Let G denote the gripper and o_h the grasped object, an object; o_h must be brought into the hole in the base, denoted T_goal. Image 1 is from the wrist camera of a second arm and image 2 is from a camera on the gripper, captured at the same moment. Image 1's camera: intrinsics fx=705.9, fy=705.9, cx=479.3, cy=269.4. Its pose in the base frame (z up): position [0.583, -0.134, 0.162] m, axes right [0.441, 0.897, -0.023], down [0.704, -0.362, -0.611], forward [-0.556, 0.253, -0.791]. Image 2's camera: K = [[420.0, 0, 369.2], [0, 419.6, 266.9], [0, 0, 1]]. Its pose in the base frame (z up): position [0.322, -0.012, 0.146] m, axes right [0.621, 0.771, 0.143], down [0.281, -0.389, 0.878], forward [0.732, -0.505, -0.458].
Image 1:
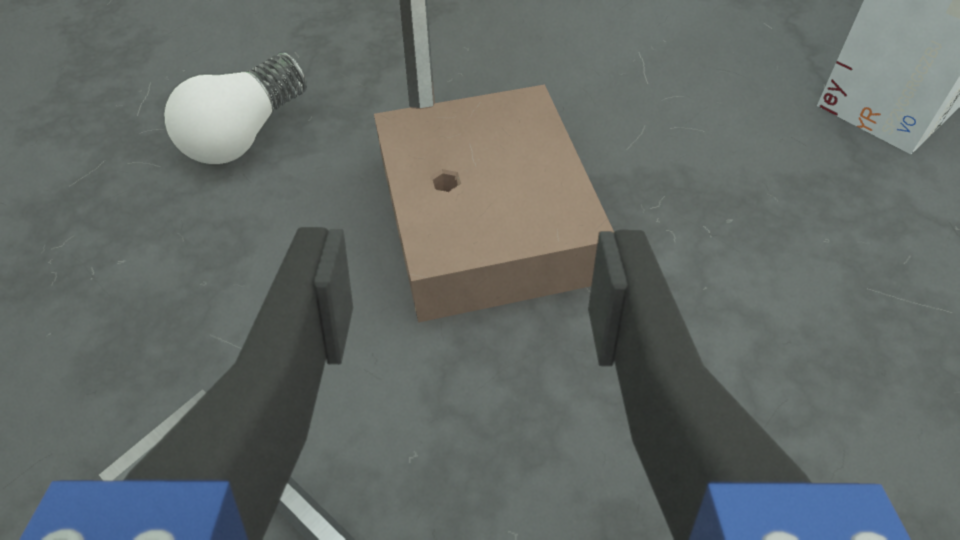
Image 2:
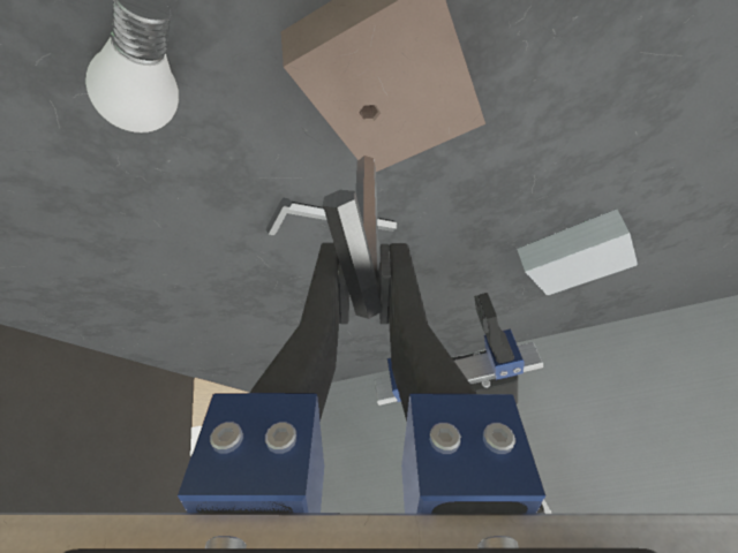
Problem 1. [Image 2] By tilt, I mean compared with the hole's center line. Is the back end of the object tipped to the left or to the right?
left
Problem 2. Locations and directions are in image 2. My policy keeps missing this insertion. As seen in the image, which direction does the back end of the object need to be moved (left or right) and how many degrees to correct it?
Right, 4 degrees
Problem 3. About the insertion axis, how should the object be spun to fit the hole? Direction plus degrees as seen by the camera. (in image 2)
CCW 17°
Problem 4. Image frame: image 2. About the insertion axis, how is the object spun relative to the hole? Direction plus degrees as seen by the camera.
CW 17°
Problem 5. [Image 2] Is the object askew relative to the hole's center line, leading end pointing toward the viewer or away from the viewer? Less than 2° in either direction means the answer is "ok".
away
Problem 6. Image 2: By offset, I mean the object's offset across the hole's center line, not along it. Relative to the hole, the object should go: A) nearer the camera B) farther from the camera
B
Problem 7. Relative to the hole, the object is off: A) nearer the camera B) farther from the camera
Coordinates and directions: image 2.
A
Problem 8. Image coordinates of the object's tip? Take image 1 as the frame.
(422, 106)
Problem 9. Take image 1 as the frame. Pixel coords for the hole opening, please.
(445, 180)
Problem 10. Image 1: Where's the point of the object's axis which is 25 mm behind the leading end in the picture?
(414, 13)
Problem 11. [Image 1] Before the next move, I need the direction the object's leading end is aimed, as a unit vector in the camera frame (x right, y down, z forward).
[0.05, 0.90, 0.44]
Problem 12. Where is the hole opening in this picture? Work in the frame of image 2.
(368, 113)
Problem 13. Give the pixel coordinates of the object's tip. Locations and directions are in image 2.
(366, 163)
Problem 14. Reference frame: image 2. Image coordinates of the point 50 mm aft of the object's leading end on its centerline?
(366, 231)
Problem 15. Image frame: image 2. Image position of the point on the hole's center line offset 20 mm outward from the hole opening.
(375, 148)
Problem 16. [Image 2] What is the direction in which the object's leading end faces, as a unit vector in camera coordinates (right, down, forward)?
[-0.01, -0.61, 0.79]
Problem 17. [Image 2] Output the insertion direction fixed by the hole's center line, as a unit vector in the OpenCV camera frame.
[-0.14, -0.88, 0.46]
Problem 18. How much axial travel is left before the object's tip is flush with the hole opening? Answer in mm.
28.0 mm
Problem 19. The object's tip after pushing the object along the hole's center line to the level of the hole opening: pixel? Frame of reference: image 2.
(357, 113)
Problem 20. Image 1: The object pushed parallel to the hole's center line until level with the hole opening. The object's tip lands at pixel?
(430, 177)
